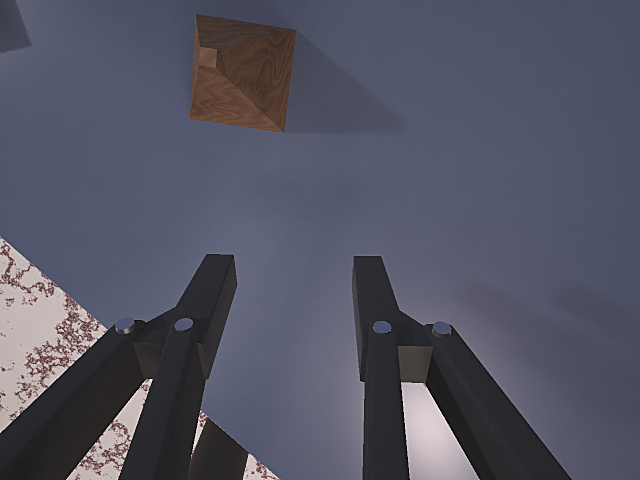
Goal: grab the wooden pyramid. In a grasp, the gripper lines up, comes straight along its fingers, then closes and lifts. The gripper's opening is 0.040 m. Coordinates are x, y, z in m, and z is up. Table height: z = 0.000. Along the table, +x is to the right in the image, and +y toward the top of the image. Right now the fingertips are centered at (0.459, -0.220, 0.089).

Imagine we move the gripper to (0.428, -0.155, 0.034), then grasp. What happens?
It's held firmly, and lifts cleanly.

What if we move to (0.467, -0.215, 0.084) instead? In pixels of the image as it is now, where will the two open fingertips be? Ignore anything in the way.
(259, 251) and (373, 252)

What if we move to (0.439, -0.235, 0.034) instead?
(218, 259) and (301, 260)

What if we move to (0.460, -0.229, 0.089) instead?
(238, 294) and (352, 296)

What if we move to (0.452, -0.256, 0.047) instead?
(243, 312) and (329, 313)

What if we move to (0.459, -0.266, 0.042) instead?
(261, 327) and (344, 328)

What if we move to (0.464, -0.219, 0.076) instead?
(253, 256) and (361, 257)

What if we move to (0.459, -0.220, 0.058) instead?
(251, 244) and (347, 246)

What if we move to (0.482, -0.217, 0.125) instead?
(292, 308) and (448, 310)
